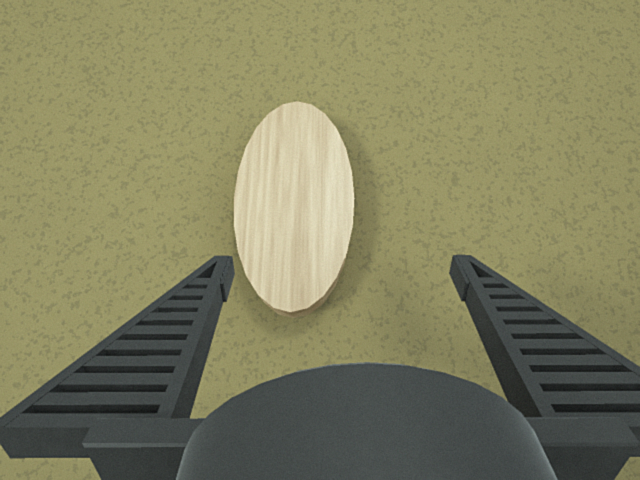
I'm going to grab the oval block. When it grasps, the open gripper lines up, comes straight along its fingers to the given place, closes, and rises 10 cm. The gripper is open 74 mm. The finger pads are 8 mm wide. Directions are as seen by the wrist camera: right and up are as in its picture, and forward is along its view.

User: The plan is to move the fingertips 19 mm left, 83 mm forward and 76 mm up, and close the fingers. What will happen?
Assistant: The fingers miss it, and close on air.
